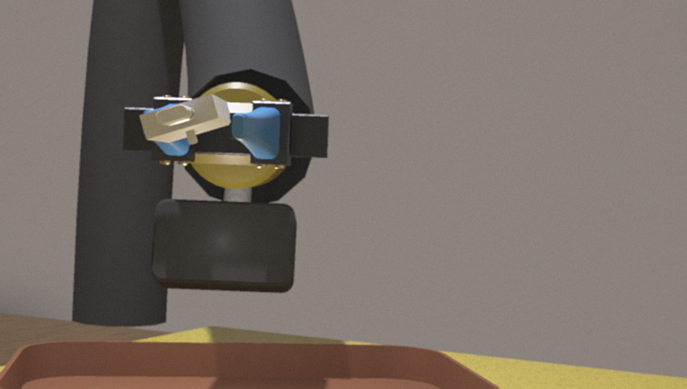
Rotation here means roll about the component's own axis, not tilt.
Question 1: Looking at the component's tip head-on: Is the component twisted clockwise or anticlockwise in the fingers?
anticlockwise
